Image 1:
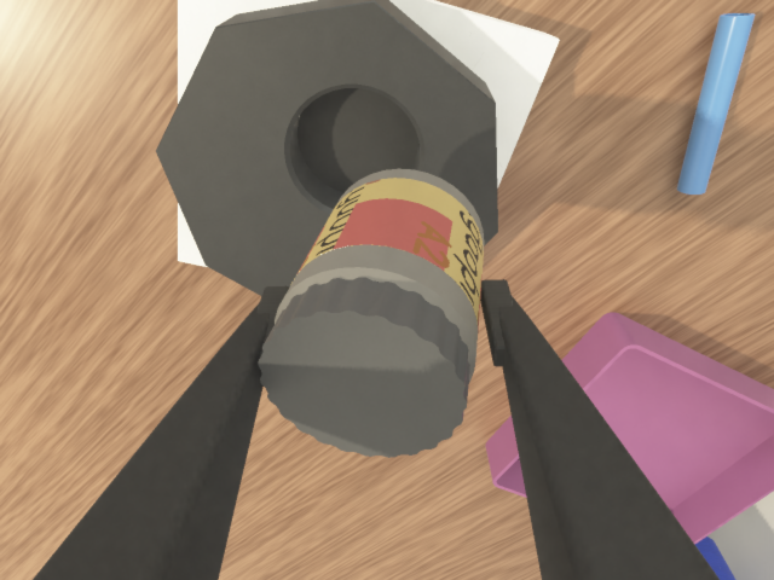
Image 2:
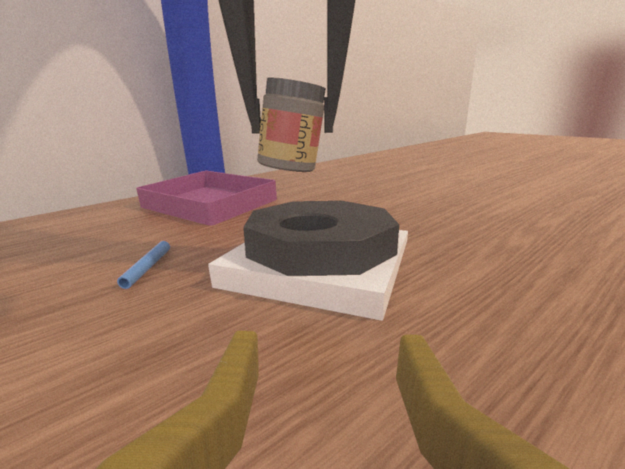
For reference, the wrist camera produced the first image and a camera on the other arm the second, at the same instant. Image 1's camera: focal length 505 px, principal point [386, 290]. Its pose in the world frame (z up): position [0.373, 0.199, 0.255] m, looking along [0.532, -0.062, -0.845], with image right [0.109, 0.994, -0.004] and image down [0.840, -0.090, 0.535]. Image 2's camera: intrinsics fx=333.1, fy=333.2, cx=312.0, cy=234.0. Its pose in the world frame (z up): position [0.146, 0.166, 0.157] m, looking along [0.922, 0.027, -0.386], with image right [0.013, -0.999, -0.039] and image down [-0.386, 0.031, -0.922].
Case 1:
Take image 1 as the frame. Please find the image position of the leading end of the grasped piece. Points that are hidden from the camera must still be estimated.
[406, 238]

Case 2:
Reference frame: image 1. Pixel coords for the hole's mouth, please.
[354, 157]

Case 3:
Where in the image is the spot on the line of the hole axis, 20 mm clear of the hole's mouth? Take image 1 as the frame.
[350, 177]

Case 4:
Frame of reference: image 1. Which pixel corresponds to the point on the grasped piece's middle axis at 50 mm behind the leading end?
[377, 335]

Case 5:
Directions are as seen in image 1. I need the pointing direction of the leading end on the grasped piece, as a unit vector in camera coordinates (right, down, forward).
[0.19, -0.60, 0.78]

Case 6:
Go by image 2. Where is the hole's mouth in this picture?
[308, 221]

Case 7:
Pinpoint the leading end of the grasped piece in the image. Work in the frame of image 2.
[286, 166]

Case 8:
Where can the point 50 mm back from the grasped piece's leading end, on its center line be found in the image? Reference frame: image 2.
[293, 108]

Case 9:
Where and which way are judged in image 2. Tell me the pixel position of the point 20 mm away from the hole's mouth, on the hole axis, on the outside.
[307, 200]

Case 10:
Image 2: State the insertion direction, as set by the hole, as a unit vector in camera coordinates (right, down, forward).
[0.01, 0.95, 0.32]

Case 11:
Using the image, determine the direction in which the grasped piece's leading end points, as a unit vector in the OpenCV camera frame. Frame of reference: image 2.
[-0.15, 0.93, 0.32]

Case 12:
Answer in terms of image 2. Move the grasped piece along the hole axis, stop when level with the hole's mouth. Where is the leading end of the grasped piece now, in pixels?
[287, 217]

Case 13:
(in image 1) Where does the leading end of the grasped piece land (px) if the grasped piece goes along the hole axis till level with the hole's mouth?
[405, 178]

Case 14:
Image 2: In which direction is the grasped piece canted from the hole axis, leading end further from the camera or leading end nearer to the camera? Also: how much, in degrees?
Further, 1 degree

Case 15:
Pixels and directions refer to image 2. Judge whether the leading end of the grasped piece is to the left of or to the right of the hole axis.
Left

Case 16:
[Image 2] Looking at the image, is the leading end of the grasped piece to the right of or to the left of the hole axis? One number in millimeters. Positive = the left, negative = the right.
19.3

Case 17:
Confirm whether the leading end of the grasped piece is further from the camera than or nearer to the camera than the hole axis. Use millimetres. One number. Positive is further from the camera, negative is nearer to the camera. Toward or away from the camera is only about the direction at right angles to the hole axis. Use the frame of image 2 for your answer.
12.8

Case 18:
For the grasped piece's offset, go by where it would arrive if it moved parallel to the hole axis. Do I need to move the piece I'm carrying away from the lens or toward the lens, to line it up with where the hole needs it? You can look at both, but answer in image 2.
I need to move it toward the lens.

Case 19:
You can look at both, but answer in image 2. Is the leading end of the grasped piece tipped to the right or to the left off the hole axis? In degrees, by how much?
Left, 9 degrees

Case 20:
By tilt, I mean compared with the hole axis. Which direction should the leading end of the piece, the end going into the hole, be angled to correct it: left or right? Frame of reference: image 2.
right

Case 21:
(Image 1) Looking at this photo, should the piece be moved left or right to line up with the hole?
It should be moved left.

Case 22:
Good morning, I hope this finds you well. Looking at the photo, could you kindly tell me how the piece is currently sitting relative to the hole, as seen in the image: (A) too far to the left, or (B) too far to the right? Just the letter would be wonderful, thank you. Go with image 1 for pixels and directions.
B
